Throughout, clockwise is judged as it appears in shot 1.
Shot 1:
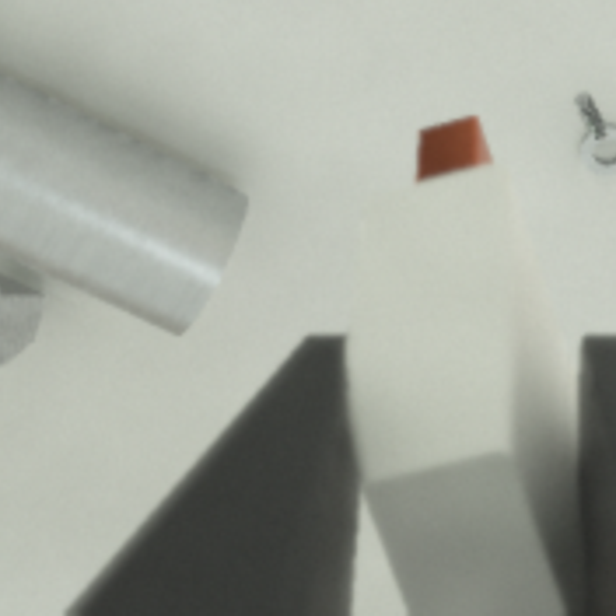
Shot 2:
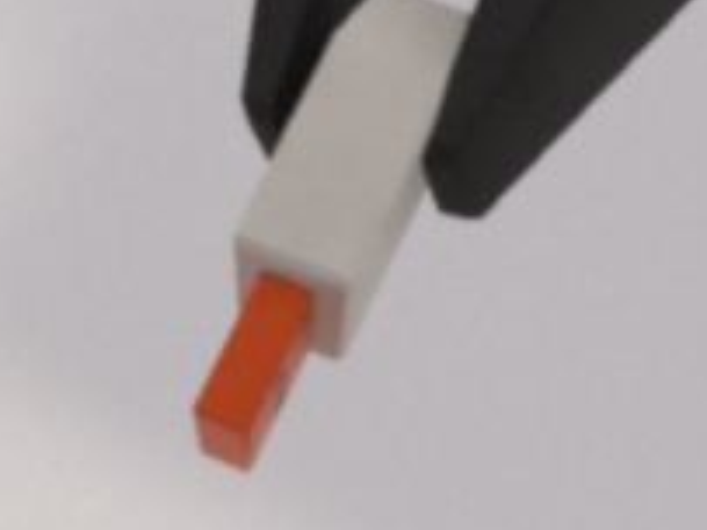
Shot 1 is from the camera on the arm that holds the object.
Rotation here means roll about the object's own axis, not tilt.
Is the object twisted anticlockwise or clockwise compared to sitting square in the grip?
anticlockwise
